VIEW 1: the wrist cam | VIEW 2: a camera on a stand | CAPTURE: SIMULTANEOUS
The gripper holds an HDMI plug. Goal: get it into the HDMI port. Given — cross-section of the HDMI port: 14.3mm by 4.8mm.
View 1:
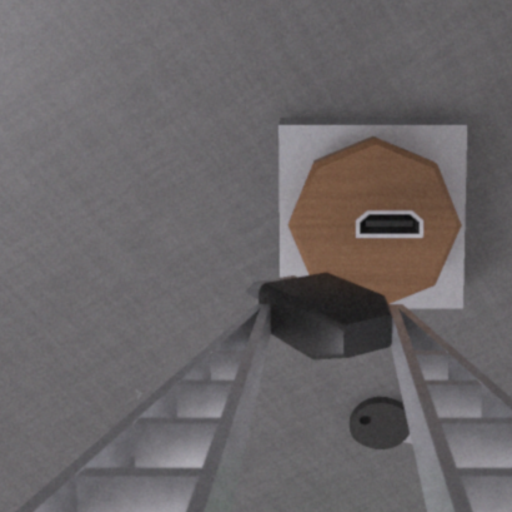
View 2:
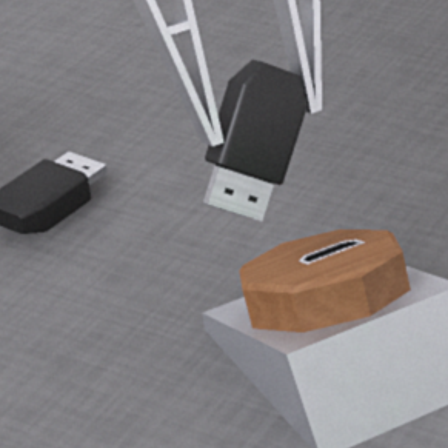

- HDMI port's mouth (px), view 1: (389, 224)
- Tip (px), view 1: (273, 288)
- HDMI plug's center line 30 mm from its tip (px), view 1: (356, 330)
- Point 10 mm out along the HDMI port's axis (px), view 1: (393, 232)
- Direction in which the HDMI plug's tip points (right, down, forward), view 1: [-0.56, -0.11, 0.82]
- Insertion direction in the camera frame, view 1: [0.00, -0.12, 0.99]
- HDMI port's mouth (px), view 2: (329, 250)
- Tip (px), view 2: (231, 211)
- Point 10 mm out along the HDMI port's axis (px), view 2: (320, 211)
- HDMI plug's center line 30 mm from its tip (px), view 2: (271, 83)
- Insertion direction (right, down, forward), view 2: [0.21, 0.91, 0.36]
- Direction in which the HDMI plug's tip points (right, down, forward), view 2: [-0.31, 0.95, 0.09]
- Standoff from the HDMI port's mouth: 20.1 mm
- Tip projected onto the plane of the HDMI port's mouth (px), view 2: (251, 295)
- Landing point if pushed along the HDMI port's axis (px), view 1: (280, 265)
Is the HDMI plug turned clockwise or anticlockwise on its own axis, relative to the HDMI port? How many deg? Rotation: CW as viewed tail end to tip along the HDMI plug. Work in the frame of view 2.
0 degrees
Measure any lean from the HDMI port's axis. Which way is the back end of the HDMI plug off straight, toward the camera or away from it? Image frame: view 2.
Away from the camera, by 14°.
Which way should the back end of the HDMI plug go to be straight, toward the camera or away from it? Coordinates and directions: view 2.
Toward the camera, by 14°.
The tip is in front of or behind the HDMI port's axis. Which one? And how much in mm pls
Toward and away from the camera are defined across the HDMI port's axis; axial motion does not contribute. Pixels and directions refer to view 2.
In front, 19.6 mm
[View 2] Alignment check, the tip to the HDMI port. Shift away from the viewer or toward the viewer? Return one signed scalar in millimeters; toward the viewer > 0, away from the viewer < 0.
-19.6
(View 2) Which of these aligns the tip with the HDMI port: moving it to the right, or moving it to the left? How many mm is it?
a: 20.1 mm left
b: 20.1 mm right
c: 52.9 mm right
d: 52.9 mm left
b
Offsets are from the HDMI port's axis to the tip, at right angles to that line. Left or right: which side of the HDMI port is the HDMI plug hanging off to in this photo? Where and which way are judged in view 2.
left
